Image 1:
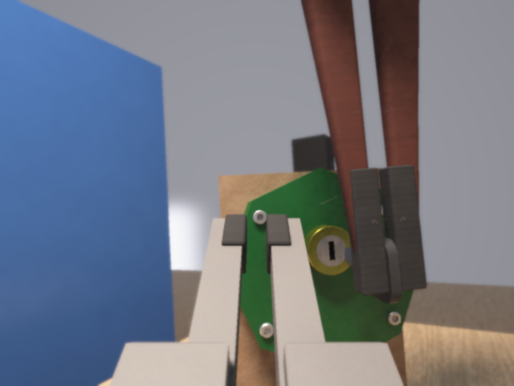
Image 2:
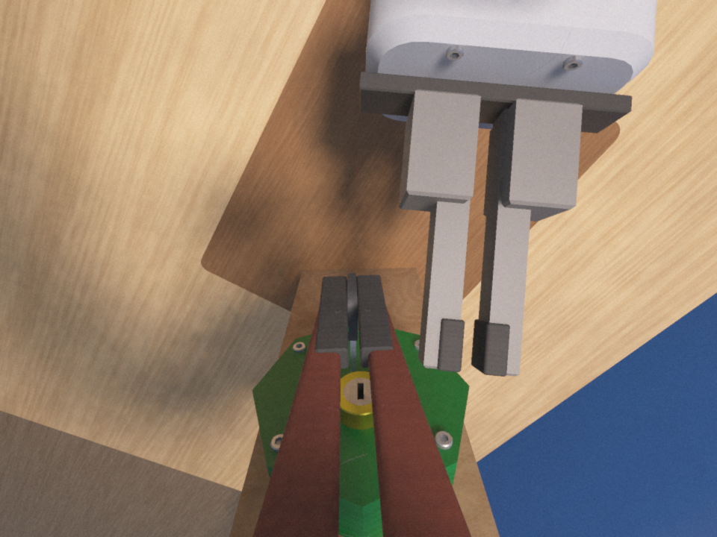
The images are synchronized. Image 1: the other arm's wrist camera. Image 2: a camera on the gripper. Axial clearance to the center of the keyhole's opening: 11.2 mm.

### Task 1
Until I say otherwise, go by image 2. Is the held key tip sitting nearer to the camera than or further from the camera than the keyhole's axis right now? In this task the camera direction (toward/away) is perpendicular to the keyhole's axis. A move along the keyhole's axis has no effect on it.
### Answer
further
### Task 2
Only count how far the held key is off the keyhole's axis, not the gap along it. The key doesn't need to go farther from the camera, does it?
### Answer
No, it doesn't.
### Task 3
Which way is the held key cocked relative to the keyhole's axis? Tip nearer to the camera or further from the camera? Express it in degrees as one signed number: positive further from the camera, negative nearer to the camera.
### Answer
0
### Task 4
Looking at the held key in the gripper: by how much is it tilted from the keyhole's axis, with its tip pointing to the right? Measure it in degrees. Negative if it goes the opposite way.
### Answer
-1
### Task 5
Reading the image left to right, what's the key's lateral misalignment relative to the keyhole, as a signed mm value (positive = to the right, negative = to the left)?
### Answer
-3 mm
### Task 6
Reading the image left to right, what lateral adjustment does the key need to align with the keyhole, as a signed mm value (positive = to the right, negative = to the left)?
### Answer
+3 mm
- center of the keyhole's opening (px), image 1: (331, 250)
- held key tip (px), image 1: (346, 255)
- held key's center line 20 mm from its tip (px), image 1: (366, 263)
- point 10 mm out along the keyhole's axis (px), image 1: (339, 253)
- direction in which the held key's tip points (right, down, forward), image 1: [-0.08, 0.05, 1.00]
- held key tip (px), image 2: (353, 369)
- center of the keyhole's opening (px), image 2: (360, 391)
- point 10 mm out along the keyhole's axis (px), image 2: (360, 373)
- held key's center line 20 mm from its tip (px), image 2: (352, 329)
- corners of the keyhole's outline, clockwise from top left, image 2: (357, 383), (363, 382), (364, 399), (357, 399)
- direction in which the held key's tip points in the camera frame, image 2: [0.01, 0.87, 0.49]
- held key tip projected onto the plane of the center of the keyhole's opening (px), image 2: (354, 389)
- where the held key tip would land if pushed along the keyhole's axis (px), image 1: (337, 252)
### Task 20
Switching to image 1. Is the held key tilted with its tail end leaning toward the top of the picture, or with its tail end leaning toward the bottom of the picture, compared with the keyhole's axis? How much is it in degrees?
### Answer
0 degrees
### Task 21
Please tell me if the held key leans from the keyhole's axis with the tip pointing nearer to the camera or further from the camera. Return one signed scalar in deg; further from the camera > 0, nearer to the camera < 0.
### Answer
1
